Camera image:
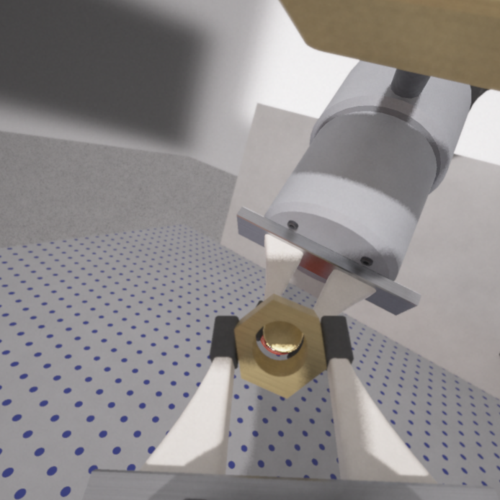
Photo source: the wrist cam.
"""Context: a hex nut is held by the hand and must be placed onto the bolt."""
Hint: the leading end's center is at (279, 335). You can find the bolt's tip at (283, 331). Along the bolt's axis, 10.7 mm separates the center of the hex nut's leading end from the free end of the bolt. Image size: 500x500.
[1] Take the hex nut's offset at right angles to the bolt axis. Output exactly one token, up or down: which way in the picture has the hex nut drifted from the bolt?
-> down
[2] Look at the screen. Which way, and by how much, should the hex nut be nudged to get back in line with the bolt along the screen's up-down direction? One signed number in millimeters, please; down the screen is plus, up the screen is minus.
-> -1.6 mm
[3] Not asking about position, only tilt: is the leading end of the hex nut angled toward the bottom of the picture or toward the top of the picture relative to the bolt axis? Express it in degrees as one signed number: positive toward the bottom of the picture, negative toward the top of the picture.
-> -15.2
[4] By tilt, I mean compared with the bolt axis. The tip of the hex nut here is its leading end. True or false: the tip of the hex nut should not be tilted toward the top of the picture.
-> True
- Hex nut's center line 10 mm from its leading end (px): (279, 345)
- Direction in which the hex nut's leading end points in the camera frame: [0.08, 0.01, 1.00]
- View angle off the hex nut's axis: 15.8°
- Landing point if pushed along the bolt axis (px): (279, 335)
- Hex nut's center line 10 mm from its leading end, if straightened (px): (280, 336)
